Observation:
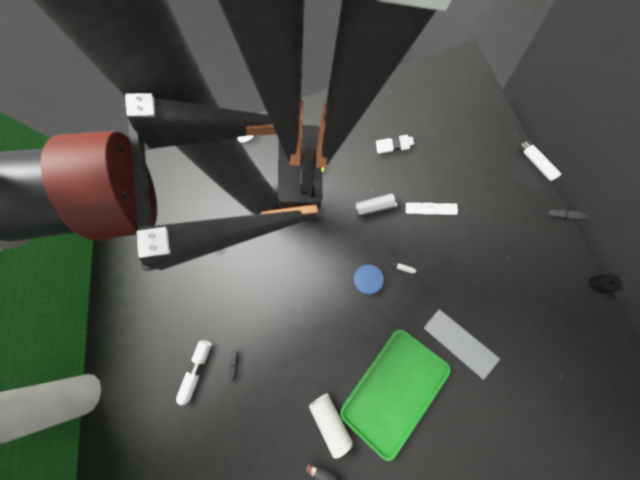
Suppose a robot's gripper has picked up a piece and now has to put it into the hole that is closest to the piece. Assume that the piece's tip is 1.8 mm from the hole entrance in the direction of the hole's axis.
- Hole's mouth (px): x=308, y=191
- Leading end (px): x=305, y=190
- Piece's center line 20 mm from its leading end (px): x=306, y=177
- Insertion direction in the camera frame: [-0.09, 0.22, 0.97]
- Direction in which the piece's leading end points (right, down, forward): [-0.09, 0.30, 0.95]
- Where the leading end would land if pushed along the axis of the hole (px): x=305, y=191
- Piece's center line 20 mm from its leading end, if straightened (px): x=307, y=179
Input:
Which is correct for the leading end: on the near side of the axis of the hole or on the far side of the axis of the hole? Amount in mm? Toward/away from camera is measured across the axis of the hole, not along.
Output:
0 mm
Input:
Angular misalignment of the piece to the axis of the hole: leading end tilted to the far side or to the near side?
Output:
Near side
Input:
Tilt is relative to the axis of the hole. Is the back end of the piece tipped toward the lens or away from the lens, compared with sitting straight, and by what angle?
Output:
Away from the lens, 4.3°
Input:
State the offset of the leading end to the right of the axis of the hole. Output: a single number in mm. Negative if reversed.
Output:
-2
